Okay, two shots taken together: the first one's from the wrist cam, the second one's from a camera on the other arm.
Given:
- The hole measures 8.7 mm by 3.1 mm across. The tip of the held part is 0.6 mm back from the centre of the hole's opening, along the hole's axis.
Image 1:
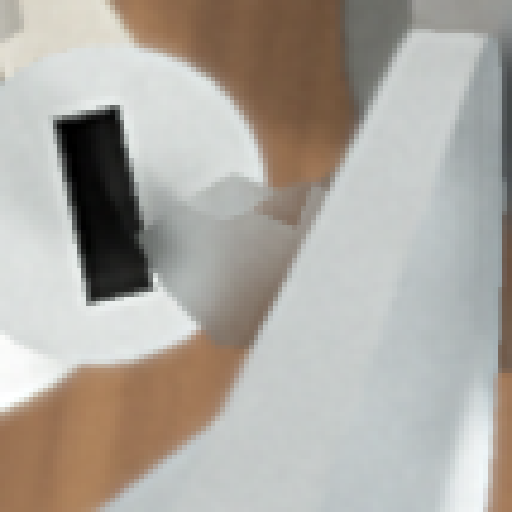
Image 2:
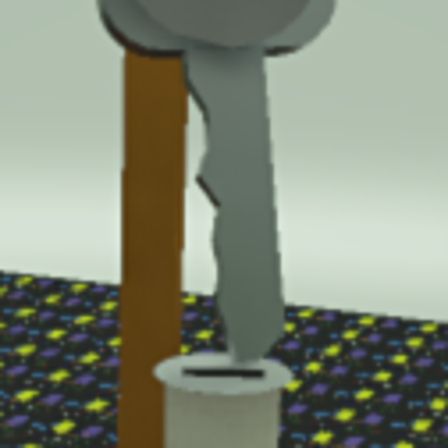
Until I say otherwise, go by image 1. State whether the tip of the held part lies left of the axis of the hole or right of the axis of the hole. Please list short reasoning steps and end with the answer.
Tip at [173, 245], hole at [103, 204]
Gap along the axis ≈ 0.6 mm
Pushed straight in, it lands at [172, 242]
Its miss has a component of 68.0 px right
Scale that way ≈ 22.7 px/mm
Offset = 68.0 / 22.7 = 3.0 mm
Answer: right

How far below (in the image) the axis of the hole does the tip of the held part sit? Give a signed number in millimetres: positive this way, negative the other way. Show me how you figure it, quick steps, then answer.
Tip at [173, 245], hole at [103, 204]
Gap along the axis ≈ 0.6 mm
Pushed straight in, it lands at [172, 242]
Its miss has a component of 41.4 px down in the image
Scale that way ≈ 21.93 px/mm
Offset = 41.4 / 21.93 = 1.9 mm
Answer: +1.9

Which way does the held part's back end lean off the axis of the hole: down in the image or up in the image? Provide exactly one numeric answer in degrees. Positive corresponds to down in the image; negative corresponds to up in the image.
-10

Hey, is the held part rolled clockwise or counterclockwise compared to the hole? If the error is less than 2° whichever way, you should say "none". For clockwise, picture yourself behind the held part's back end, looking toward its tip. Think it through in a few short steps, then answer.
Across its tip, its midline runs from [162, 219] to [185, 270]
Matched to the hole, that would run from [168, 217] to [179, 272]
So it's rolled about 13° counterclockwise
Answer: counterclockwise

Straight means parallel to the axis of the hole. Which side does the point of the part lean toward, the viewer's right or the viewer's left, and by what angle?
The viewer's left, 18°

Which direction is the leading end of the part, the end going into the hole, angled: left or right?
left

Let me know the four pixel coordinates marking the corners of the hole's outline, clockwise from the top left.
[51, 118], [120, 103], [155, 290], [87, 306]

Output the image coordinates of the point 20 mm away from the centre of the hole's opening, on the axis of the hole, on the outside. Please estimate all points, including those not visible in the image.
[150, 308]

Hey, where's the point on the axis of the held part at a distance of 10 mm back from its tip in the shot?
[272, 248]

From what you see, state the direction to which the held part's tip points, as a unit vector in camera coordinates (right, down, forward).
[-0.58, 0.09, 0.81]

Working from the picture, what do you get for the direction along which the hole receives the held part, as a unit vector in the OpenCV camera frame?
[-0.30, -0.09, 0.95]

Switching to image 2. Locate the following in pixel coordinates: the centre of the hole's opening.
[223, 373]

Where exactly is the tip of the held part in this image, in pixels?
[246, 361]

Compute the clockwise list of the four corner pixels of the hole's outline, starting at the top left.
[182, 367], [265, 370], [265, 379], [181, 376]

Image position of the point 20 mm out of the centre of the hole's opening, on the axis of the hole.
[230, 182]

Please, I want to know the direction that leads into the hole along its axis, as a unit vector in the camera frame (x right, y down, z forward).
[-0.04, 0.95, 0.32]

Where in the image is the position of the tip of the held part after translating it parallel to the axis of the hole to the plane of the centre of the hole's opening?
[246, 366]

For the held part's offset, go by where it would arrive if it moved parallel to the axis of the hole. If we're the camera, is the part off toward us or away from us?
away from us
